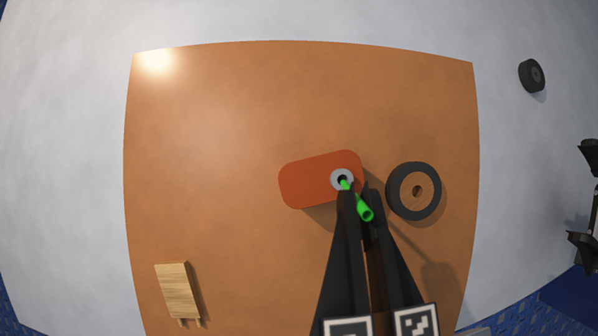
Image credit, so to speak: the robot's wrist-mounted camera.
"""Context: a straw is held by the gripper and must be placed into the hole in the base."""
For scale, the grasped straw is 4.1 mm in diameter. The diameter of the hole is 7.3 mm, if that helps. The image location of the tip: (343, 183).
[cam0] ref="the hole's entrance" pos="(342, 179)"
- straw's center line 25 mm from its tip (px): (348, 189)
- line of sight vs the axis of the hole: 12°
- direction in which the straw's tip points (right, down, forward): [0.06, -0.09, 0.99]

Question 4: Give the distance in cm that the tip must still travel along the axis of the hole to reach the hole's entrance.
Unclear from nearly end-on: probably 0 to 1 cm. A side view would help.
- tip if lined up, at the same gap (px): (342, 179)
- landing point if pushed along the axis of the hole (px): (343, 182)
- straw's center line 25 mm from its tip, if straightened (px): (352, 186)

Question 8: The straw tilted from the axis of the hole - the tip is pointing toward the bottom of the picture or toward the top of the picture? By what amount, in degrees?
4° up

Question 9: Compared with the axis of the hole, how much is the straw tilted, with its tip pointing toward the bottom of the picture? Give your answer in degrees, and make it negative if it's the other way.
-4

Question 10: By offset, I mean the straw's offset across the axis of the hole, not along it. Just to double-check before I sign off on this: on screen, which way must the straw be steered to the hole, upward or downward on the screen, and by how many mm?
Upward, 2 mm

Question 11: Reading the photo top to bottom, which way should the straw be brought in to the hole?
Toward the top
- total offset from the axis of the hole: 0.2 cm
